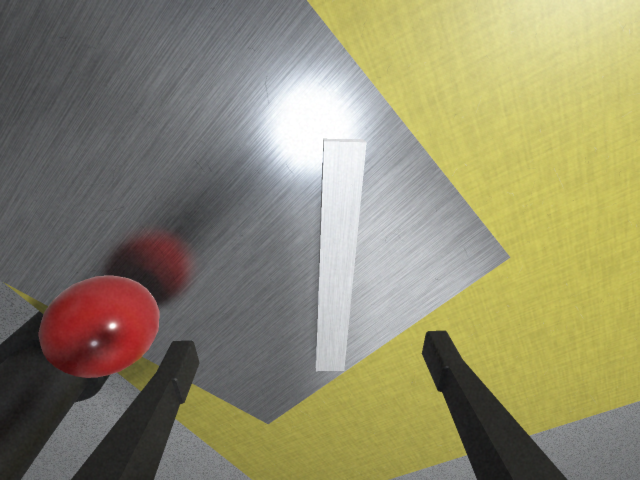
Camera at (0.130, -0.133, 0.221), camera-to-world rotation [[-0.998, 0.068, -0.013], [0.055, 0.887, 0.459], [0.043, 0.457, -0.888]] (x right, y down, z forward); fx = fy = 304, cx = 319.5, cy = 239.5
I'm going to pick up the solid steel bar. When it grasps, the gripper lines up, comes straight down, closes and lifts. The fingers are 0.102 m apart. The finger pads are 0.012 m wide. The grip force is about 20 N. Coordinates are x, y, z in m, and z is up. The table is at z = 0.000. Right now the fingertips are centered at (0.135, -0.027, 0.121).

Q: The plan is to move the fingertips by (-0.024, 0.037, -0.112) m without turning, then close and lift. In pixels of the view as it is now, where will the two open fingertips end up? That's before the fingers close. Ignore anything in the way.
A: (279, 275) and (401, 271)

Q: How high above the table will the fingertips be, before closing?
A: 0.008 m

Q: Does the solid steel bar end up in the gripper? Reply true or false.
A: true
